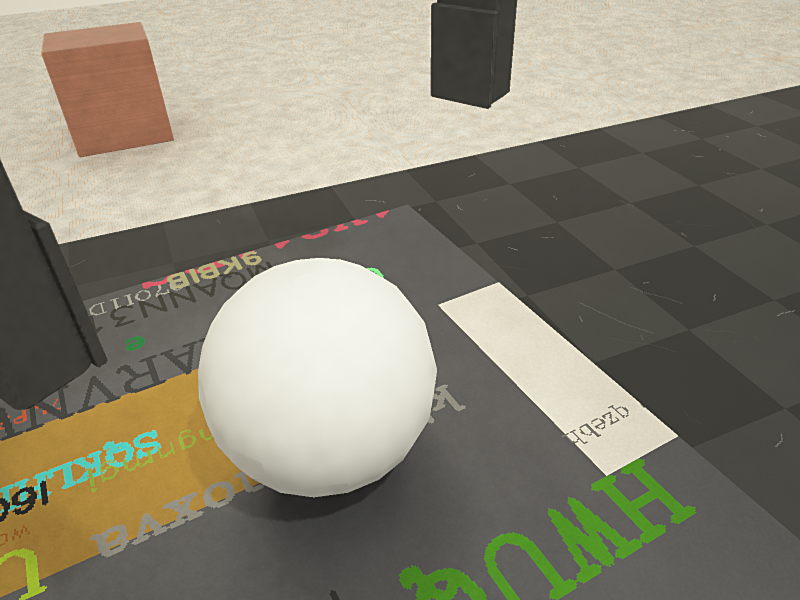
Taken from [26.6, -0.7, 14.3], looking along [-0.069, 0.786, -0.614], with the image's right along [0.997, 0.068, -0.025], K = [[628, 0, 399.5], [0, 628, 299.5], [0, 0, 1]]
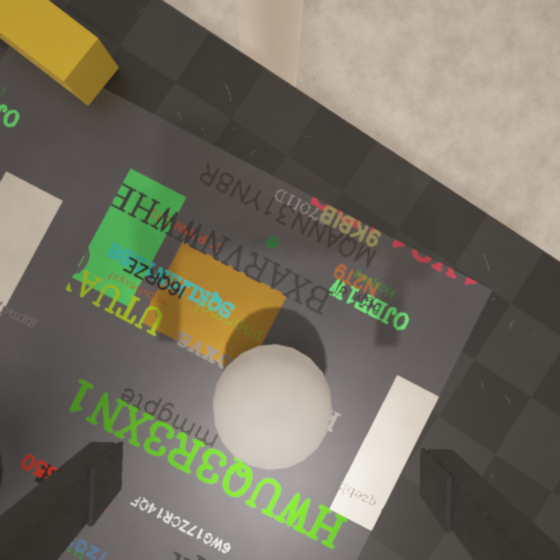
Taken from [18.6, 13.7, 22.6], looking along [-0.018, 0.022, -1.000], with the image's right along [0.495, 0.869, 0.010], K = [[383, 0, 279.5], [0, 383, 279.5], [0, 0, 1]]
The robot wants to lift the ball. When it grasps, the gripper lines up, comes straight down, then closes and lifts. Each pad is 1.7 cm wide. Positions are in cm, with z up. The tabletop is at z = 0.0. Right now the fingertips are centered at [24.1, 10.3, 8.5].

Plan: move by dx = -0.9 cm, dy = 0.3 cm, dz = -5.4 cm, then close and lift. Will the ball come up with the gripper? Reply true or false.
true

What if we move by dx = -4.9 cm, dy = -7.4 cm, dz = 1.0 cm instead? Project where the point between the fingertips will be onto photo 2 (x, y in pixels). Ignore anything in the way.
[8, 464]

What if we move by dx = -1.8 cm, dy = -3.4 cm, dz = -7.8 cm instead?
[205, 407]
